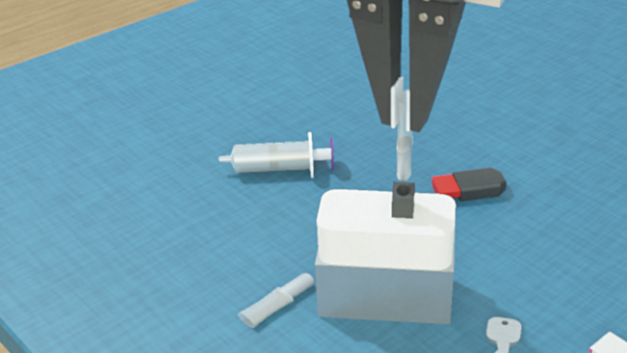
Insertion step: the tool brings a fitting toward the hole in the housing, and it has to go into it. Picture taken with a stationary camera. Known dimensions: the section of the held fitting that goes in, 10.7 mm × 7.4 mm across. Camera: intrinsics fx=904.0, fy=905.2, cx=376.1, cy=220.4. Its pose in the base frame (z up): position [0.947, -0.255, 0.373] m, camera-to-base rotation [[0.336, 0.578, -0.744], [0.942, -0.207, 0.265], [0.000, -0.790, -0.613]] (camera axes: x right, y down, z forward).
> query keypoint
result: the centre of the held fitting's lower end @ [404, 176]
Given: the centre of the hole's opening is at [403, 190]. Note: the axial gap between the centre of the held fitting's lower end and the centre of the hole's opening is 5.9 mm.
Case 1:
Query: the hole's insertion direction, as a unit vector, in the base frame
[0.00, 0.00, -1.00]
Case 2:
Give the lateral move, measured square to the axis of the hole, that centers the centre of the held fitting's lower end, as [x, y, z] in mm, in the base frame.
[4.3, -1.9, 0.0]
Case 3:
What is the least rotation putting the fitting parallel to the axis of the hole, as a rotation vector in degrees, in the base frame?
[0, 0, 0]
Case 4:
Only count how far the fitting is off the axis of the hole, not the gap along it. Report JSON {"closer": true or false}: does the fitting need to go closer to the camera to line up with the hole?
{"closer": true}
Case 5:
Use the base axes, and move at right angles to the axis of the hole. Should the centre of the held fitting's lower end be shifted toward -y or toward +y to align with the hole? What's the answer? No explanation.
-y
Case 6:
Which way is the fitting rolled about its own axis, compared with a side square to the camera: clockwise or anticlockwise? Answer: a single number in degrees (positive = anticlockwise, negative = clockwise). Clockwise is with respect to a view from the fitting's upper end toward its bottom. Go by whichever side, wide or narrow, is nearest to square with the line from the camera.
-21
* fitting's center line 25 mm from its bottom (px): [404, 138]
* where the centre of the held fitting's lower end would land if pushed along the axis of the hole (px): [403, 185]
